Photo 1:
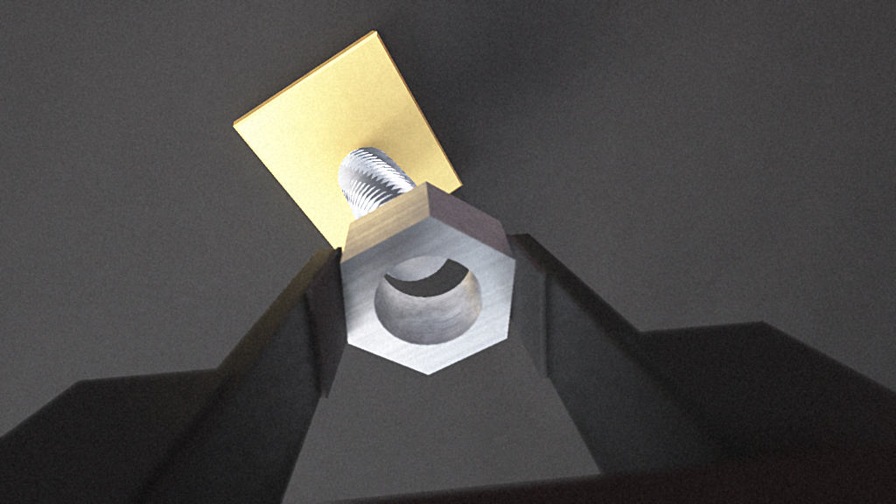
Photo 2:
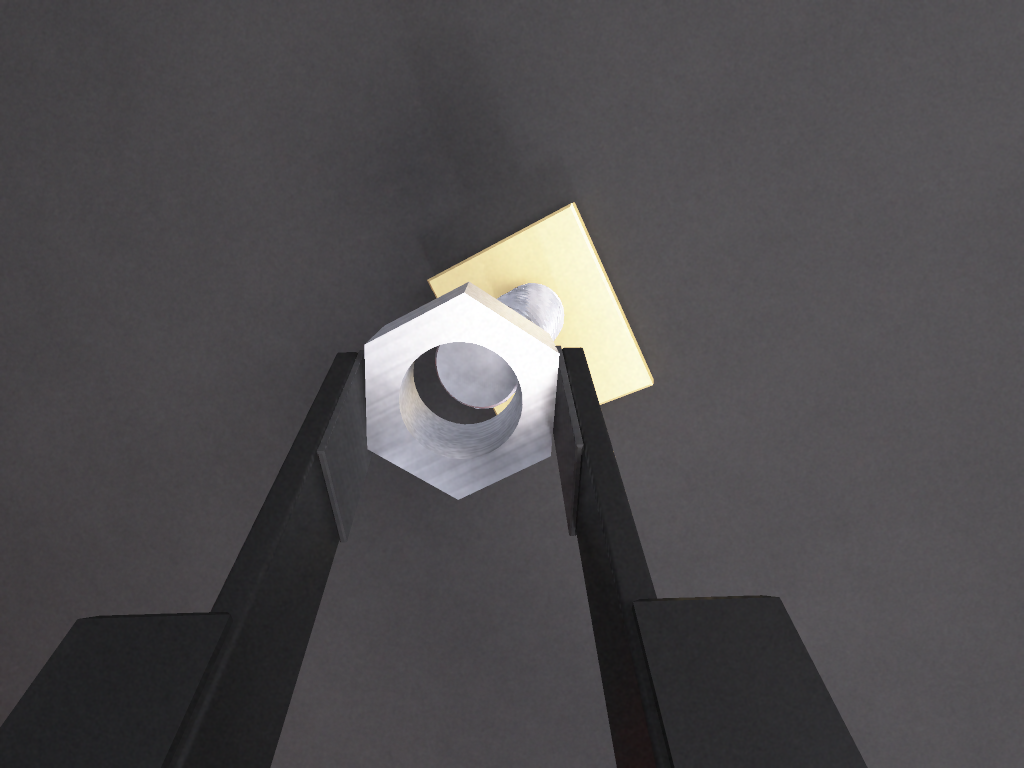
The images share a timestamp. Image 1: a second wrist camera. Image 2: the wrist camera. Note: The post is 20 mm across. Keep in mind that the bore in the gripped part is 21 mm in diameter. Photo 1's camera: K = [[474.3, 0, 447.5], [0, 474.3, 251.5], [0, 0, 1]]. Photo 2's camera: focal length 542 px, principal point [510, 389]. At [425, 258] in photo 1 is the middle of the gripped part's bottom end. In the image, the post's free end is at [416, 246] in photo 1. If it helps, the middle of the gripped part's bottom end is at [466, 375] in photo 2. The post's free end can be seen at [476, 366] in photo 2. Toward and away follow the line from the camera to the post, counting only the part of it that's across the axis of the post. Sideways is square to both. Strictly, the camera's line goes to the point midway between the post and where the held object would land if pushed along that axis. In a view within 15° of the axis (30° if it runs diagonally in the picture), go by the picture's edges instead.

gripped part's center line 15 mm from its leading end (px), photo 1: [428, 297]
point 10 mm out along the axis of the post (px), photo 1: [429, 265]
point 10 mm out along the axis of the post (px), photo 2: [461, 381]
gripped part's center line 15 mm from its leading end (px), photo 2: [461, 398]
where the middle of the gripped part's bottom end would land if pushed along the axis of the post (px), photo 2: [476, 366]
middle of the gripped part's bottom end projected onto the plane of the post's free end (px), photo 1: [417, 246]

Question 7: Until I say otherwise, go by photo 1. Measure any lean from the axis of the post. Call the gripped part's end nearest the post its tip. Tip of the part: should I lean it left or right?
Left.

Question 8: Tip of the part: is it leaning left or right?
Right.

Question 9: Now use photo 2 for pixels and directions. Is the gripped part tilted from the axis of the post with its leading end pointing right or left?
left

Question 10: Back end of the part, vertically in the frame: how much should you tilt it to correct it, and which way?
2°, down

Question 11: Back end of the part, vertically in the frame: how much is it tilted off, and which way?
2°, up
